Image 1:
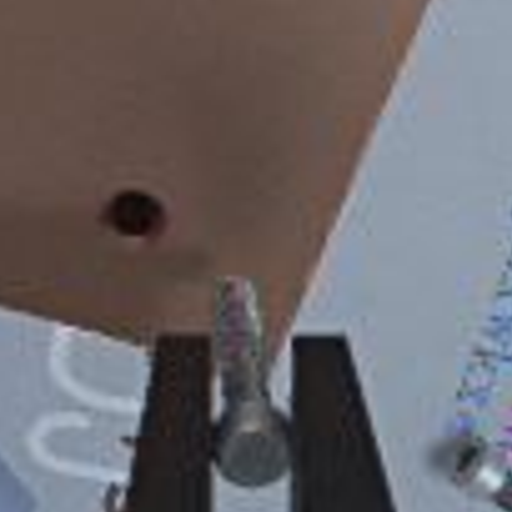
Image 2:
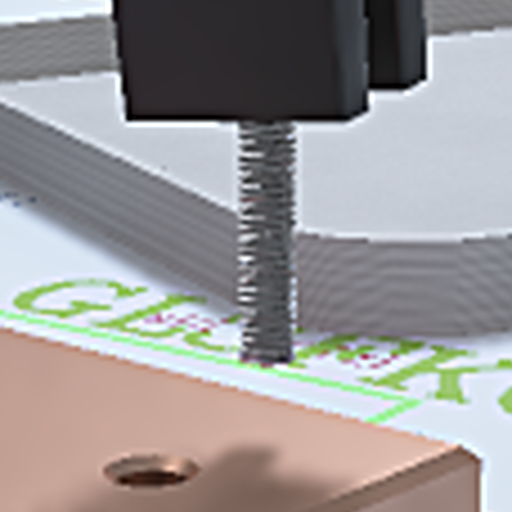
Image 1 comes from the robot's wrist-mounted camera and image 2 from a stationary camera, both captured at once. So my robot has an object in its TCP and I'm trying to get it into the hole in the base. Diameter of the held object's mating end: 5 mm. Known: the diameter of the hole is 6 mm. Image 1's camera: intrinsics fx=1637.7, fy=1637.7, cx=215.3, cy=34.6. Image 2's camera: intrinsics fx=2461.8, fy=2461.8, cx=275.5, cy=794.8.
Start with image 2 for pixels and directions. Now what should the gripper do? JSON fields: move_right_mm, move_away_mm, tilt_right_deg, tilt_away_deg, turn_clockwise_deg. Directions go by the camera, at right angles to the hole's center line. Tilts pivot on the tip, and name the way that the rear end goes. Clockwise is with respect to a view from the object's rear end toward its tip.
{"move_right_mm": -9.9, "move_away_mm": -7.9, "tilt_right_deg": -1, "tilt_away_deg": -4, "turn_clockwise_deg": 0}

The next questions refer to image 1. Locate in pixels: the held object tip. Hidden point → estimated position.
(231, 294)

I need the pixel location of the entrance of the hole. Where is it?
(132, 219)

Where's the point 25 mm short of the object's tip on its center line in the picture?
(251, 431)

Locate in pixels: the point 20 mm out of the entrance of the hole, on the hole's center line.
(123, 317)

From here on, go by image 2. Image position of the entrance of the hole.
(150, 470)

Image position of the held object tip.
(267, 361)

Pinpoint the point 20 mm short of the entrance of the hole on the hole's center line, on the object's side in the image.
(141, 230)

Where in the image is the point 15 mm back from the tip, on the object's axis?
(267, 180)

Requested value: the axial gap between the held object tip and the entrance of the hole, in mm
6.7 mm

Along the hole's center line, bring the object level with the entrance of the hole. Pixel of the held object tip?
(268, 437)

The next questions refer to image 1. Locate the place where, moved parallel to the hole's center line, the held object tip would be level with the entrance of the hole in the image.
(231, 262)
